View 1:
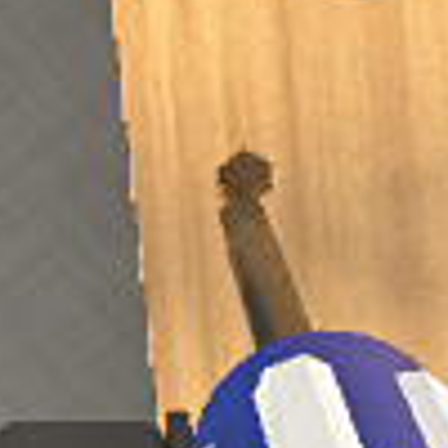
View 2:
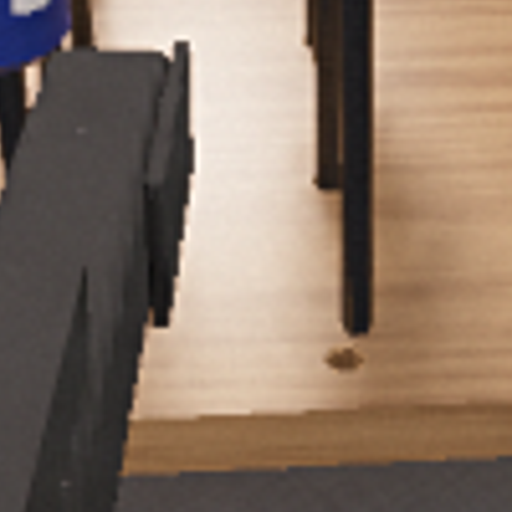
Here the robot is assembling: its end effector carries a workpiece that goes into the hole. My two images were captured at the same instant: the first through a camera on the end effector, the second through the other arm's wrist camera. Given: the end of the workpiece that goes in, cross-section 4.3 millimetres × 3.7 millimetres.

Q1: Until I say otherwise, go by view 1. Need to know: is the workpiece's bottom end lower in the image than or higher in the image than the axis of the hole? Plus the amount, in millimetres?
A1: 1.8 mm lower
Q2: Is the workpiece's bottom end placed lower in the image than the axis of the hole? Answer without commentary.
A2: Yes
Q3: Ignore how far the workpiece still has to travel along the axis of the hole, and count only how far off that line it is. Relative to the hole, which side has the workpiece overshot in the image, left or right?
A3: Left
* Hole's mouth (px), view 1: [246, 179]
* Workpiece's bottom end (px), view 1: [241, 216]
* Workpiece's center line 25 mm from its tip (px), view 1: [269, 299]
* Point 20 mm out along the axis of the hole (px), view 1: [268, 238]
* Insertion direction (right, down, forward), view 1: [0.01, -0.32, 0.95]
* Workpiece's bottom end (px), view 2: [357, 328]
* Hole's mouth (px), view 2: [345, 358]
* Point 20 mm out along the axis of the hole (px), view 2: [343, 244]
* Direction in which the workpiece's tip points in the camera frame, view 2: [0.02, 0.84, 0.54]
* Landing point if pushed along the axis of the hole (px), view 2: [357, 362]
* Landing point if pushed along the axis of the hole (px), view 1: [235, 199]
